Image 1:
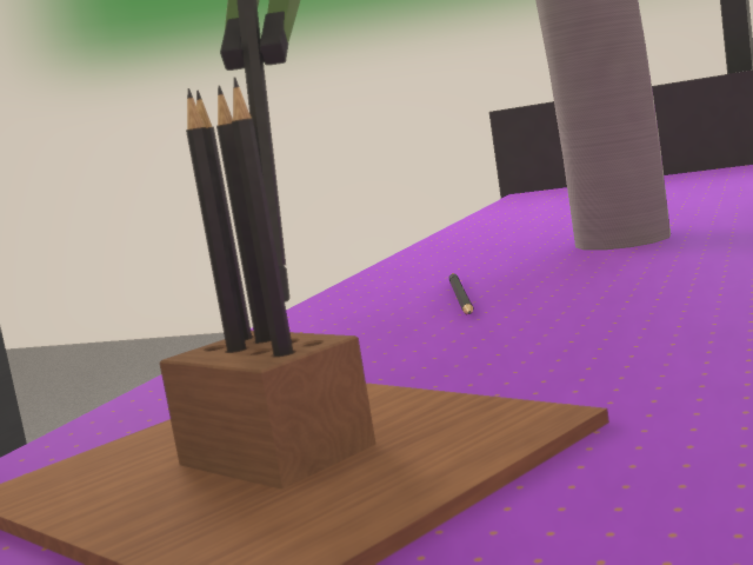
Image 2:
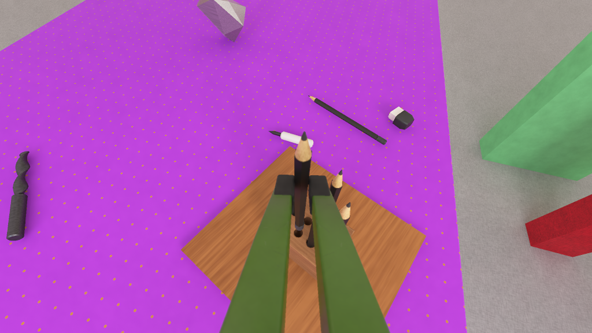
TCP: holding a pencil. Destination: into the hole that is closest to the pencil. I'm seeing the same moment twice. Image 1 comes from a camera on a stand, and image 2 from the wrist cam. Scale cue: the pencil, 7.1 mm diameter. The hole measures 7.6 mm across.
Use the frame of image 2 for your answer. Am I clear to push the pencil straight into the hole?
Not yet. Swing the pencil's rear end 7° away from the viewer, pivoting on its leading end. Then slide it straight in.
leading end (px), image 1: (280, 302)
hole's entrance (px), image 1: (287, 341)
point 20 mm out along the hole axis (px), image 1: (278, 287)
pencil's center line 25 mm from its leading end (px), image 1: (272, 233)
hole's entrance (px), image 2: (298, 232)
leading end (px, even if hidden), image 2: (299, 226)
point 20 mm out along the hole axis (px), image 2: (299, 223)
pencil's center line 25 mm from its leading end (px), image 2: (299, 218)
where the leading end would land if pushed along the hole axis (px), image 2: (298, 232)
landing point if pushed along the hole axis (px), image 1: (287, 341)
